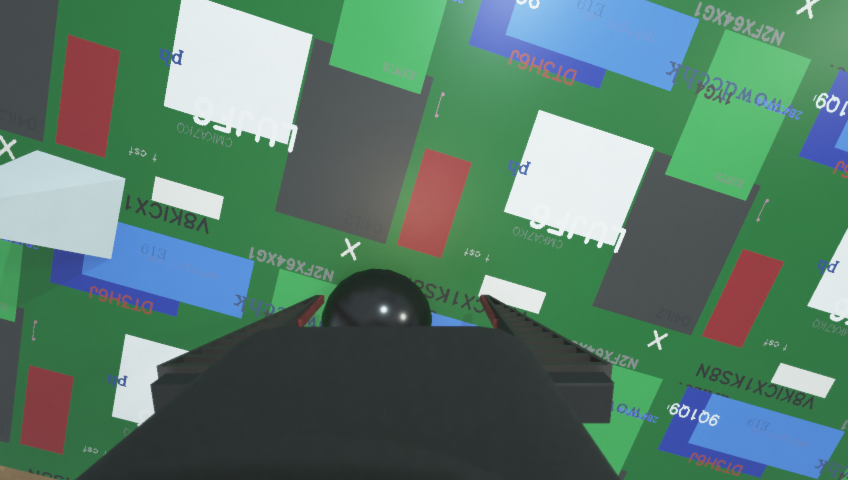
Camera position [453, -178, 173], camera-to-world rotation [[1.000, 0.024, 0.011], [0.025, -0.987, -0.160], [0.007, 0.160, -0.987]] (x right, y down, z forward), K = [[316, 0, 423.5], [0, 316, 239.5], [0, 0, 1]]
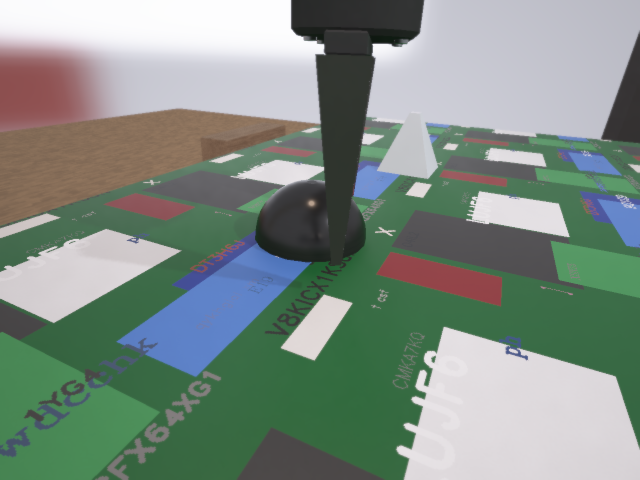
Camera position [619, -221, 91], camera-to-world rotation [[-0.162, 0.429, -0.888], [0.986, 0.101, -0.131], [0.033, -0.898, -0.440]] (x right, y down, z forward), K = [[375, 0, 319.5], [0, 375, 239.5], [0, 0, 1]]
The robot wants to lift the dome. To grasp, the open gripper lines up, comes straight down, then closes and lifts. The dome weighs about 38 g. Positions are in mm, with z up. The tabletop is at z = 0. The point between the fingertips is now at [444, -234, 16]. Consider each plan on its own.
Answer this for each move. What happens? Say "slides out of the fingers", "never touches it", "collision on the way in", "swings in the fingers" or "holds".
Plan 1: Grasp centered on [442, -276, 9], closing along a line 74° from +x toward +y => collision on the way in
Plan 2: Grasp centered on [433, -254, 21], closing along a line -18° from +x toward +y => slides out of the fingers
